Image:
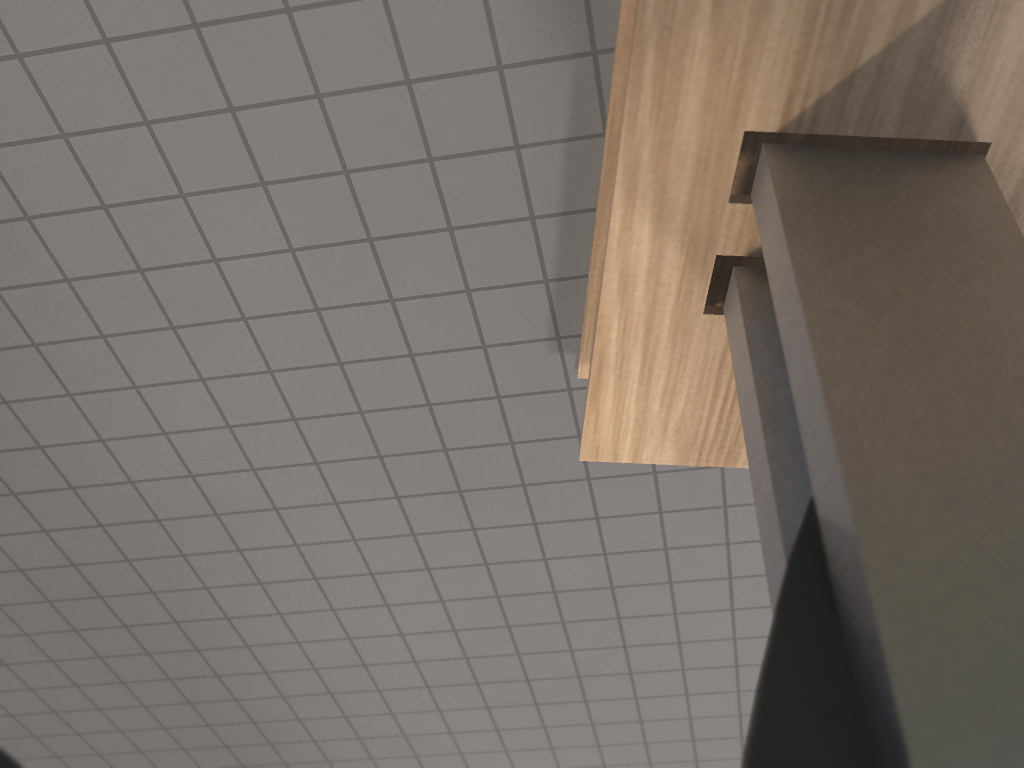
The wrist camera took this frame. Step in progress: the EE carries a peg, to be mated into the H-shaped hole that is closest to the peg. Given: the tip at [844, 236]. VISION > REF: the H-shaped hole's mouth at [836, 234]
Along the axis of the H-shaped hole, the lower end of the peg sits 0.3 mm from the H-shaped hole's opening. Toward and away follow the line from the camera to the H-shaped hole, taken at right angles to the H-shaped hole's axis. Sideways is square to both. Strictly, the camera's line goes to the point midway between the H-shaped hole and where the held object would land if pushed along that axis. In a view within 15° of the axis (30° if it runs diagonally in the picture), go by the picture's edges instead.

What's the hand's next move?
It's lined up and straight, so guide it straight in.
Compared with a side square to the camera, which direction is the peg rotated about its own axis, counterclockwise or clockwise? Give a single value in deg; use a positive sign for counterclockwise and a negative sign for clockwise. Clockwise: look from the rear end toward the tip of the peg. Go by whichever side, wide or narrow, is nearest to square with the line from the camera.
-27
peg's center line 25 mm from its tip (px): [890, 390]
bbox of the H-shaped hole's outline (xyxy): [706, 131, 982, 323]
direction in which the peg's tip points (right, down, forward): [0.03, -0.72, 0.70]
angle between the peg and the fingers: 11°
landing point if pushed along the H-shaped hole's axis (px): [843, 234]
